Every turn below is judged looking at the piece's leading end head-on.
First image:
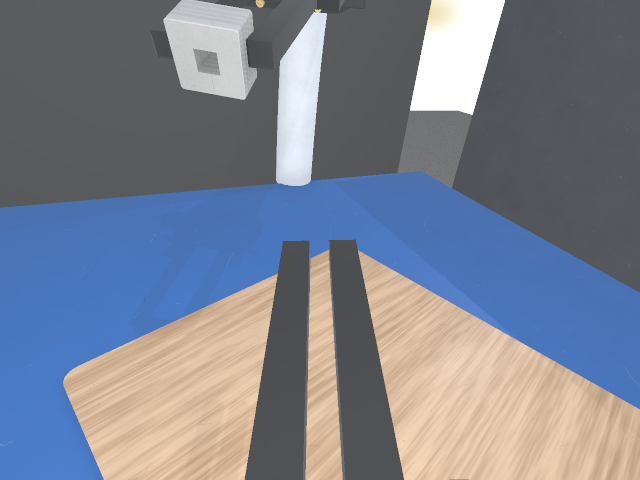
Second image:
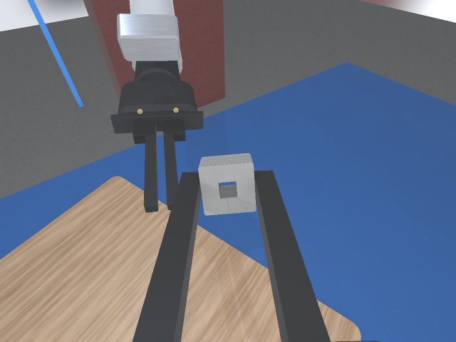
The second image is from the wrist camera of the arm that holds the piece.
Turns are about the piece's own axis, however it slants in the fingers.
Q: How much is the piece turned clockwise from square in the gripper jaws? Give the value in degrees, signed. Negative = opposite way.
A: 4

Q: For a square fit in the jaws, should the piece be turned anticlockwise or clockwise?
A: anticlockwise
